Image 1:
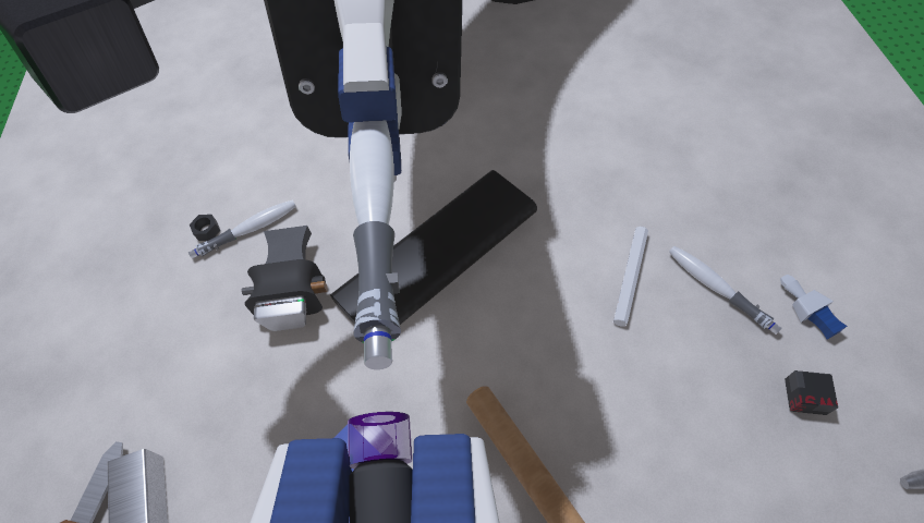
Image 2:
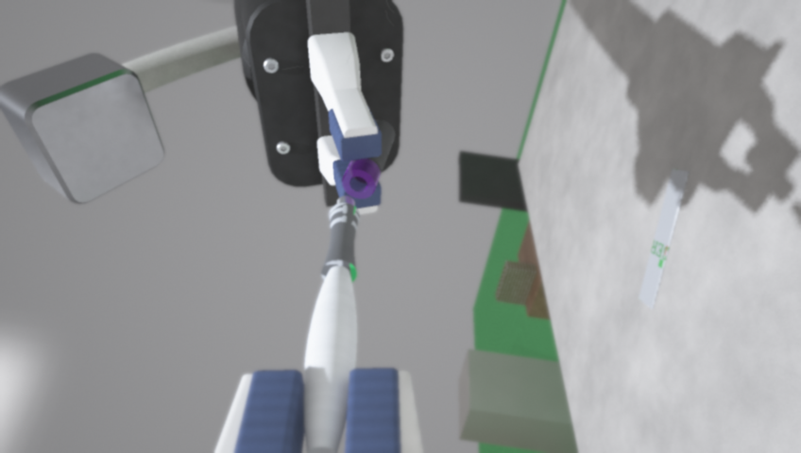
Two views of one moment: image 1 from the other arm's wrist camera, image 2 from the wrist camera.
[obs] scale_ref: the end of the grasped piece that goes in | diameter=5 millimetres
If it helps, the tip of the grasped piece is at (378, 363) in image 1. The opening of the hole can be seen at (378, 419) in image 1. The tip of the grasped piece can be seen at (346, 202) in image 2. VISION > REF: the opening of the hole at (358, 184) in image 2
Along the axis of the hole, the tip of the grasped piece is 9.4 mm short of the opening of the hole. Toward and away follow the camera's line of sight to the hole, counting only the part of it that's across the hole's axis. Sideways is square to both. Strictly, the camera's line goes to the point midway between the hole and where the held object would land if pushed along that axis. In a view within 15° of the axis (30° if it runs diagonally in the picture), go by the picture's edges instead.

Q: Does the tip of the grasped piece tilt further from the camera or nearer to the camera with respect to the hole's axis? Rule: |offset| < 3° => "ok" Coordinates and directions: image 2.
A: Further

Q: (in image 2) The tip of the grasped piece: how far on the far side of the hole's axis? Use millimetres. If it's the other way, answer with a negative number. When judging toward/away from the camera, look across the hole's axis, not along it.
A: +1.0

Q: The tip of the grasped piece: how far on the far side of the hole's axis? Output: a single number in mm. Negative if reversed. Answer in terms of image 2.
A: +1.0

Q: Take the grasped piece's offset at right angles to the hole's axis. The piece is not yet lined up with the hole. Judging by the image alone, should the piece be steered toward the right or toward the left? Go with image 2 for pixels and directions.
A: Toward the right

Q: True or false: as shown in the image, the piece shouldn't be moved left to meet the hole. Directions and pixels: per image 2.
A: True

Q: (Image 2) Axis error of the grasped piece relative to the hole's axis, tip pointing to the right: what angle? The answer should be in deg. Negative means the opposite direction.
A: -10

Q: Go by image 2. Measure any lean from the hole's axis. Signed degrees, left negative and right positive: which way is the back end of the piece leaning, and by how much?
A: +10°
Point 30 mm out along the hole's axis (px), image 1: (372, 264)
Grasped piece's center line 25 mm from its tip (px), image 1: (374, 254)
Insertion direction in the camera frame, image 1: [0.11, 0.89, -0.45]
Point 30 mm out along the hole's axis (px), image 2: (331, 246)
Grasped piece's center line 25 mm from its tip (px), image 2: (340, 259)
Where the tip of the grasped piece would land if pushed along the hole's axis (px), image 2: (353, 185)
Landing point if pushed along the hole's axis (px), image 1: (380, 416)
